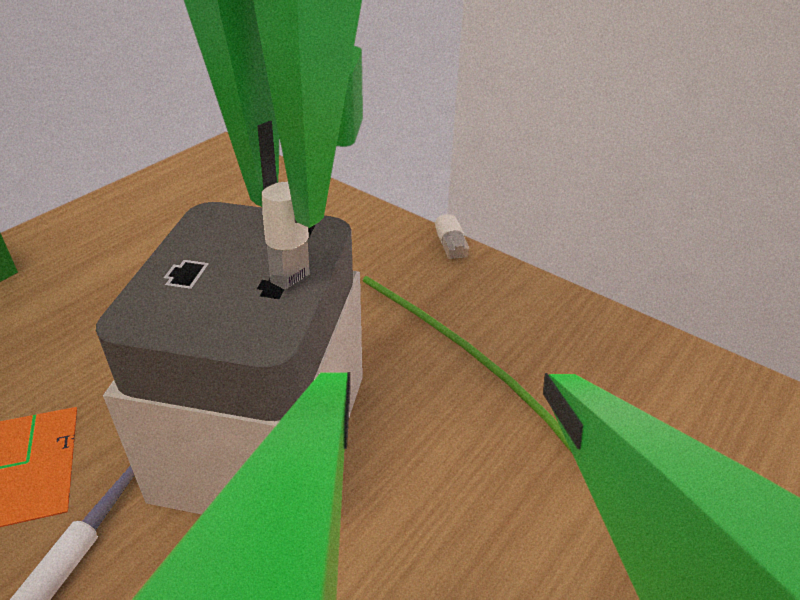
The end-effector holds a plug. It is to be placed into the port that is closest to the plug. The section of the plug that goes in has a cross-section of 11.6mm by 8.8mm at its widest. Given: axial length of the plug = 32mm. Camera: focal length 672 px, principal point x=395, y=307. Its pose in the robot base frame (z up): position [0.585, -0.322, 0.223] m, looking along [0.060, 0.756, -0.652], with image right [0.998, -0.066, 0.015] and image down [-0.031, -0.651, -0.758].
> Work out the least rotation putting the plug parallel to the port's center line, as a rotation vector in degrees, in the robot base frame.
[4, -1, 0]
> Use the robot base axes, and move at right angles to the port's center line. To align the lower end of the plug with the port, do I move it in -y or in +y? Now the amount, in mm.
-y, 2.0 mm
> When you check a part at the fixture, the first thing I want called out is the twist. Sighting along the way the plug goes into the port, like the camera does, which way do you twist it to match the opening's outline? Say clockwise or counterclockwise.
counterclockwise
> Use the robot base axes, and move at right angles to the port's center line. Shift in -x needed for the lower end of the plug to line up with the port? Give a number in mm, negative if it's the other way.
4.9
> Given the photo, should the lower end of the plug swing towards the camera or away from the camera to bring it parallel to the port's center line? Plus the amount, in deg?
away, 4°
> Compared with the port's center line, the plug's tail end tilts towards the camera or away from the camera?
away
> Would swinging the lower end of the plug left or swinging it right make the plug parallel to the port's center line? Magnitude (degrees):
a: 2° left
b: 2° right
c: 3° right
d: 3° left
b
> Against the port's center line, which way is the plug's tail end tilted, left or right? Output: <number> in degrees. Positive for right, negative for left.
2
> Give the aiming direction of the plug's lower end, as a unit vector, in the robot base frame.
[-0.02, -0.06, -1.00]
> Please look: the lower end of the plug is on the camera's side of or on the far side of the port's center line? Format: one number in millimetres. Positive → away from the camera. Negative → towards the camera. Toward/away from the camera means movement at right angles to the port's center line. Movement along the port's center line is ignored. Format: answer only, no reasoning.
1.3
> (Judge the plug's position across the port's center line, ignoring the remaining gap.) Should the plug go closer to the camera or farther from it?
Closer
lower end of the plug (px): x=290, y=278
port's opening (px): x=275, y=286
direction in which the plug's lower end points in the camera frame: [-0.03, 0.80, 0.60]
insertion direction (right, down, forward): [-0.02, 0.76, 0.65]
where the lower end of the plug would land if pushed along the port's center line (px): x=290, y=282
